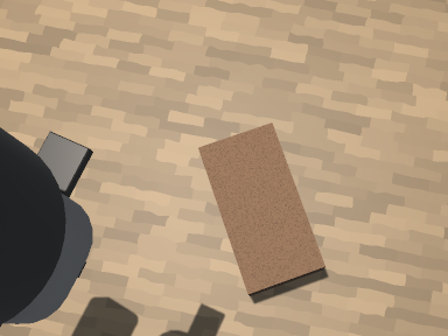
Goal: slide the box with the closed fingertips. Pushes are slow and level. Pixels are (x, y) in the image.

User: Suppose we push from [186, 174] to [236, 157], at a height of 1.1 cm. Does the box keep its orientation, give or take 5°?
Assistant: No
